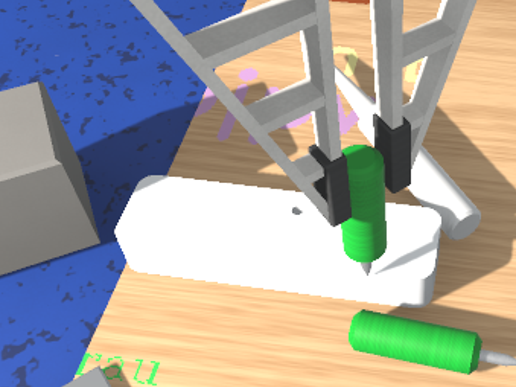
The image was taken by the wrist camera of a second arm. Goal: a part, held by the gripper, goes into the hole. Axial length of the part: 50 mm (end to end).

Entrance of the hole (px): [297, 210]
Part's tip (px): [367, 274]
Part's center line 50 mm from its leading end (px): [358, 158]
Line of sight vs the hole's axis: 40°
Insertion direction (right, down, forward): [-0.01, 0.65, 0.76]
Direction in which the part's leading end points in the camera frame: [0.00, 0.64, 0.77]
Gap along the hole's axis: 1.3 mm
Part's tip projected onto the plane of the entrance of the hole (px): [367, 277]
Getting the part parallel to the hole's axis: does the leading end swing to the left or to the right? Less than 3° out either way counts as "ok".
ok
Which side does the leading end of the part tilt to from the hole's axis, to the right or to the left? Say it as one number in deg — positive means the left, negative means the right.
-1
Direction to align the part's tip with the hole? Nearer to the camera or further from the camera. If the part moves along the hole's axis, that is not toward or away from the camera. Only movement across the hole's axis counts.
Further
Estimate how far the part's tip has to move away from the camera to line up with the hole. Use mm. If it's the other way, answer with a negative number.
28.3
